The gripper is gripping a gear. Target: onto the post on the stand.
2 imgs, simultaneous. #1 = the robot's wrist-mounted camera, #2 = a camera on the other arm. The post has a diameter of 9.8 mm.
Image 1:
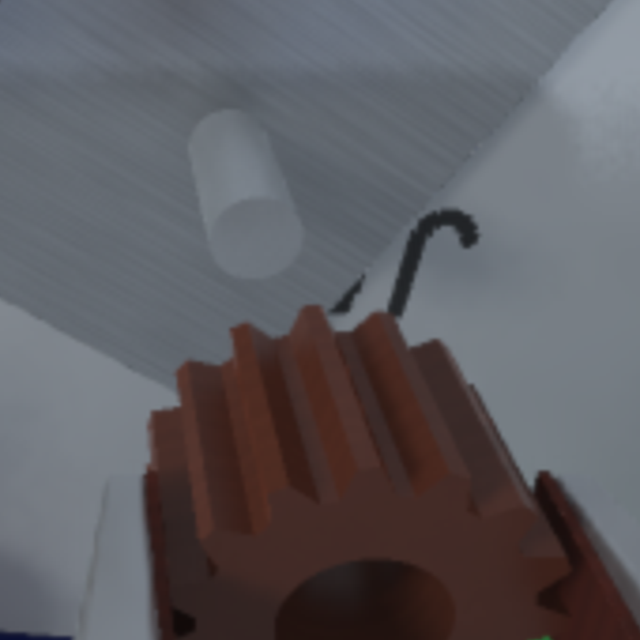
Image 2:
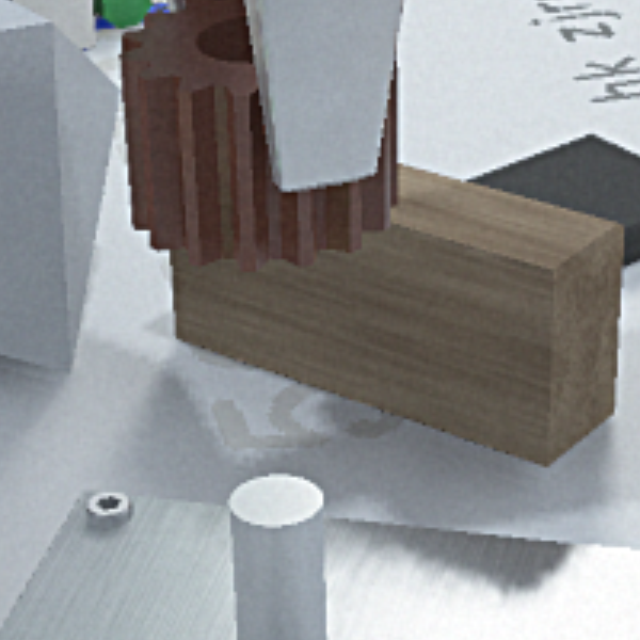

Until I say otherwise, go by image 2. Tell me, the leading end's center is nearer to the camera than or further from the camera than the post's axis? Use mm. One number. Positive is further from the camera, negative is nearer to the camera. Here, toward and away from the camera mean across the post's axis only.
0.6
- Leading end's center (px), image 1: [311, 445]
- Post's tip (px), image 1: [256, 239]
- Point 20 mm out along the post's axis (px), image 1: [288, 349]
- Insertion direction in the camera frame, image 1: [0.00, -0.48, 0.88]
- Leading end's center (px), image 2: [263, 208]
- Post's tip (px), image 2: [276, 500]
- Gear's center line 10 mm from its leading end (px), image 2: [260, 112]
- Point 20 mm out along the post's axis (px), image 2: [268, 331]
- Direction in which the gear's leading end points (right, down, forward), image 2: [0.08, 0.80, 0.60]
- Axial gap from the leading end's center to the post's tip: 33.1 mm
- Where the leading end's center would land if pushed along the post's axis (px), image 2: [276, 497]
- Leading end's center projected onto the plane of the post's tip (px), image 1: [251, 237]
